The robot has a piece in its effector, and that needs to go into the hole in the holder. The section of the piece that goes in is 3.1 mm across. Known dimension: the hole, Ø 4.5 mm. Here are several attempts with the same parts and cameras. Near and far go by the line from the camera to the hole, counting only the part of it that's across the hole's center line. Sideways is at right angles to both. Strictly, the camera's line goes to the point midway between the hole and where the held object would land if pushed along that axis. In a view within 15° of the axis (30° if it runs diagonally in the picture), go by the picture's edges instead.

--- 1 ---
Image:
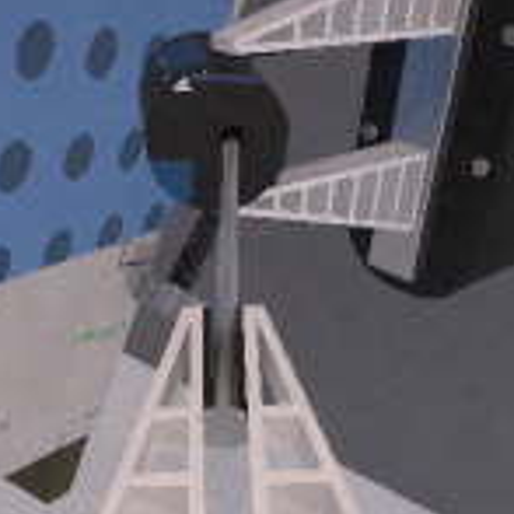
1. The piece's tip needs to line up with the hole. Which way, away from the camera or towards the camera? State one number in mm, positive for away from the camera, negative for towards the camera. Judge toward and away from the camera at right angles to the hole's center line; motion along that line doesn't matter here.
0.4
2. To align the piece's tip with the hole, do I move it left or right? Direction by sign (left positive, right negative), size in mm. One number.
-0.1
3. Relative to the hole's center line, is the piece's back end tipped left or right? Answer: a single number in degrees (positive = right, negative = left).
-12.0
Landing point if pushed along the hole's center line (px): (230, 136)

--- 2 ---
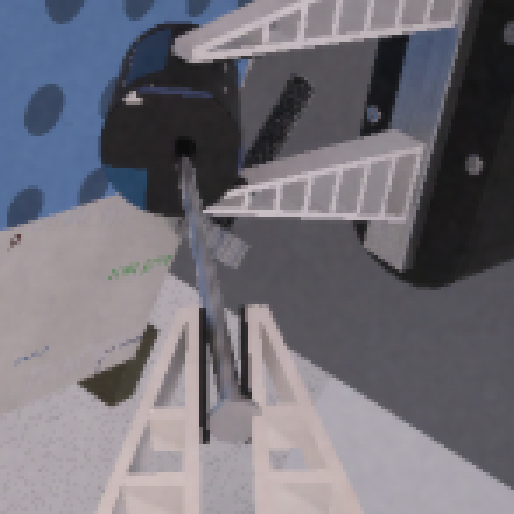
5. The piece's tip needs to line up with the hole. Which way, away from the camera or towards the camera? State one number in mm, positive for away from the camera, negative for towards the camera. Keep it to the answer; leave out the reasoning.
-1.4
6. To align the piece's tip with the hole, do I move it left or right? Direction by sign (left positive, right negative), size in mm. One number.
-0.2
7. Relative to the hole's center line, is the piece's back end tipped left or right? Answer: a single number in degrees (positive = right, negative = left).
6.9
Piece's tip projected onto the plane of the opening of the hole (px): (183, 155)

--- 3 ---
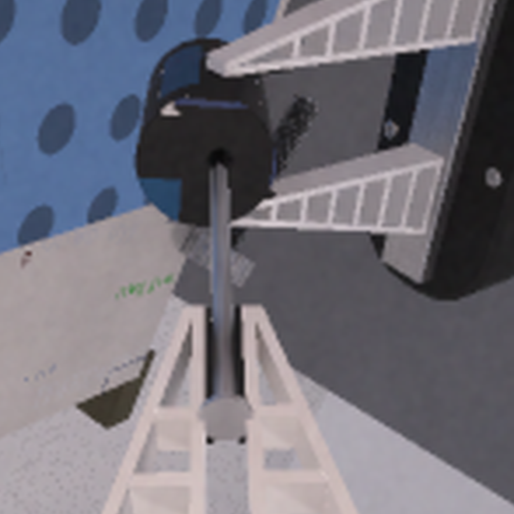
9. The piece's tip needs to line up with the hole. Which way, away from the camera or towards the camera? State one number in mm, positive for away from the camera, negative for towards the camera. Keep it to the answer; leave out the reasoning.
0.0
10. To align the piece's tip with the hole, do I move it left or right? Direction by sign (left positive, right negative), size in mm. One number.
0.0
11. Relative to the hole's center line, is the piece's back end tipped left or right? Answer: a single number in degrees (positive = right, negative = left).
0.0
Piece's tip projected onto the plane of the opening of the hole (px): (219, 160)

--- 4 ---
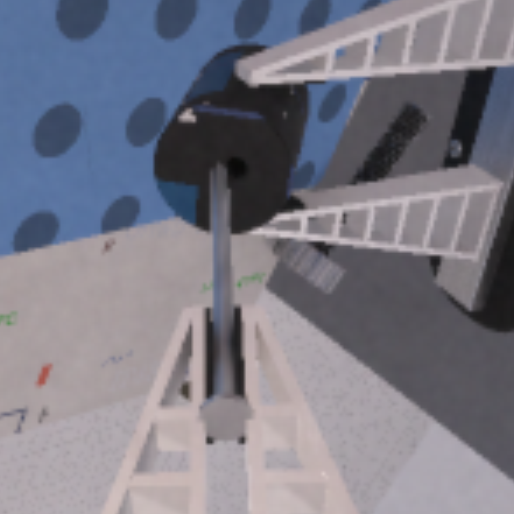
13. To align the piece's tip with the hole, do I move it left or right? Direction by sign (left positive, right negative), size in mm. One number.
-3.5
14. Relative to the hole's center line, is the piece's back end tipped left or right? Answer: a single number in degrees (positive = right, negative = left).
9.9
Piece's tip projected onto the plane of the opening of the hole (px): (219, 162)

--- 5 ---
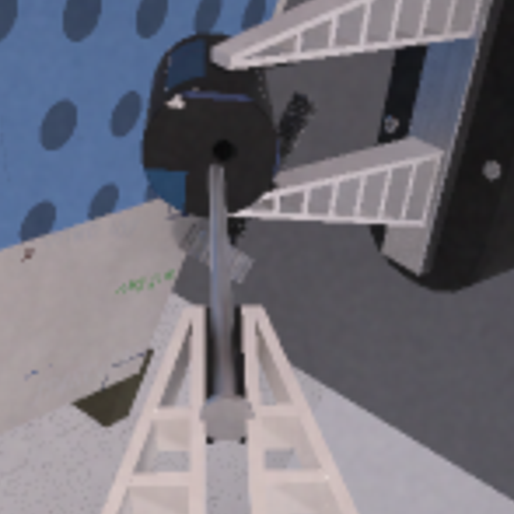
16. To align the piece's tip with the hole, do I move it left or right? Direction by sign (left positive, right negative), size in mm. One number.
-1.7
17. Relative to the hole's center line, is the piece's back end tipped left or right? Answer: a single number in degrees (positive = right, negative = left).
0.4
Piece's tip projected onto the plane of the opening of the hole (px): (215, 152)

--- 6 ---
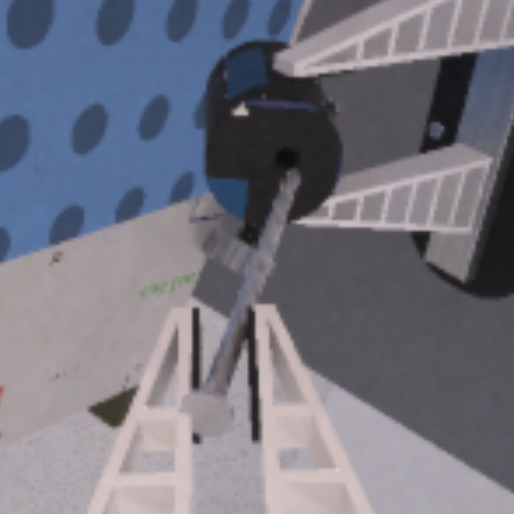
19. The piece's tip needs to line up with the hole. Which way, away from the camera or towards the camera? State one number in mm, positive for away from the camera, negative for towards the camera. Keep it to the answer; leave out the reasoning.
0.3
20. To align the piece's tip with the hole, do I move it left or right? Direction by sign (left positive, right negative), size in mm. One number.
1.3
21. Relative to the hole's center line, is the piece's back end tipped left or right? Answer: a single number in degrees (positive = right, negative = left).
-12.6
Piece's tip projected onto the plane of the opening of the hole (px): (292, 157)

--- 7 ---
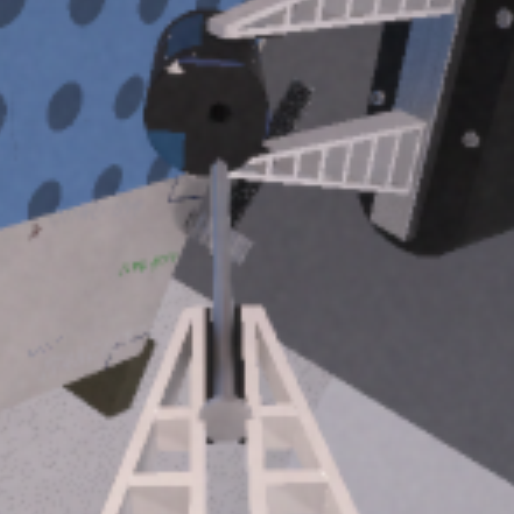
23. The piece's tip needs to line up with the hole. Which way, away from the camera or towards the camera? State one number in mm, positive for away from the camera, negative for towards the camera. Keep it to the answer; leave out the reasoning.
0.0
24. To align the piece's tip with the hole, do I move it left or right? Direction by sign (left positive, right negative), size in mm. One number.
-0.1
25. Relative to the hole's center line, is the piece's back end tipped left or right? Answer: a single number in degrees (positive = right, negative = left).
-0.1
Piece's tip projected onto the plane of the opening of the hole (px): (218, 114)

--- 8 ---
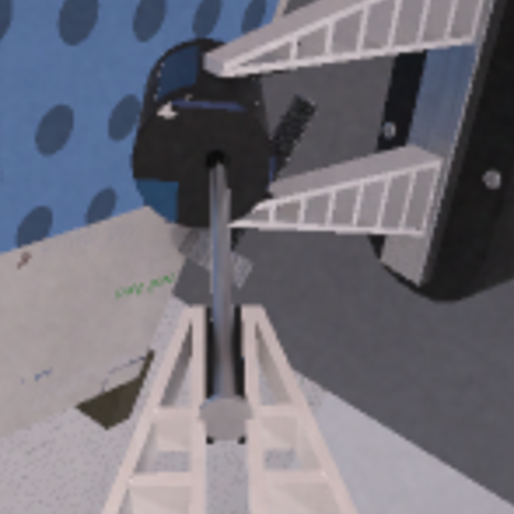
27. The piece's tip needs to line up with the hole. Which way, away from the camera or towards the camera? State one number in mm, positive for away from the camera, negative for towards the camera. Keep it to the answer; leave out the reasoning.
-0.2
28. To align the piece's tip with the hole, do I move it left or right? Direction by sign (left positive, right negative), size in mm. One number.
0.6
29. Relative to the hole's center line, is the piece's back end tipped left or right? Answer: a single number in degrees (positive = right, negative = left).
0.0
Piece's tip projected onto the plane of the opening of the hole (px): (219, 162)
